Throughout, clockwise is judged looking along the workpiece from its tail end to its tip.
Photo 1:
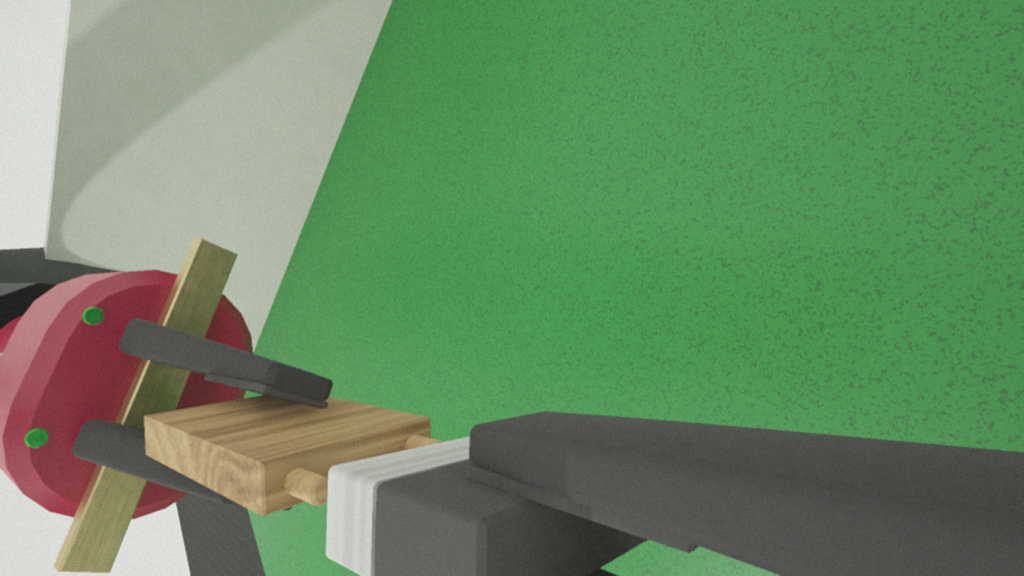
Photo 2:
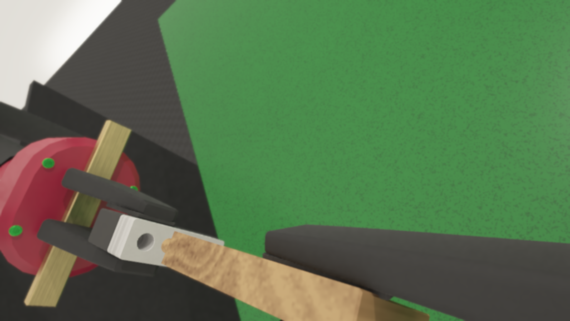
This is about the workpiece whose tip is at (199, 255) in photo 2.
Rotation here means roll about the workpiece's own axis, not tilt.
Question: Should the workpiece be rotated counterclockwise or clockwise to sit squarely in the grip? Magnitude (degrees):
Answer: 23 degrees counterclockwise
